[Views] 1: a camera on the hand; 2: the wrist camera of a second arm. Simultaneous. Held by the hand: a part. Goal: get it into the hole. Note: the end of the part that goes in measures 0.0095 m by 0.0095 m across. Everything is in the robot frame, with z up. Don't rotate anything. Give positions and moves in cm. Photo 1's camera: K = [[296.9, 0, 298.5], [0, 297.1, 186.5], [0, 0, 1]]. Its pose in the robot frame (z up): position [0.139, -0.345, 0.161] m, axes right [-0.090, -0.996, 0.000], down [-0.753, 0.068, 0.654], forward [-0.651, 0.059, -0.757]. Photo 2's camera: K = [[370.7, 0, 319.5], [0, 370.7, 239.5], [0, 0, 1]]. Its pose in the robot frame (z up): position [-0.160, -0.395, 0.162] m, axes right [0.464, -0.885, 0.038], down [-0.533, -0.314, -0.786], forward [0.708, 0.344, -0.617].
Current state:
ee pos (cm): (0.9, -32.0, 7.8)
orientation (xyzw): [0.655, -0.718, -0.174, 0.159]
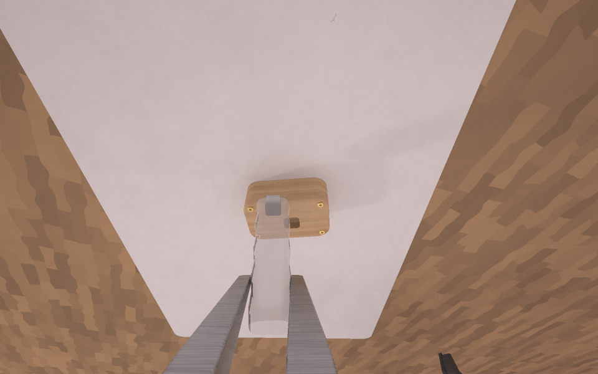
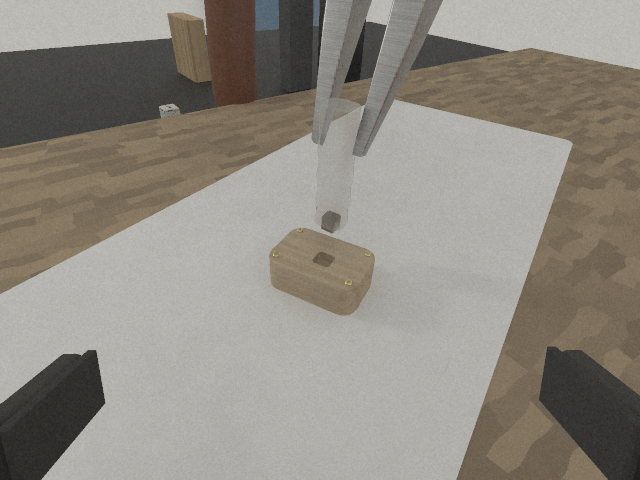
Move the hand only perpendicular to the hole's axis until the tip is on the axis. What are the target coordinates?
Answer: (-1.7, -32.9, 7.8)
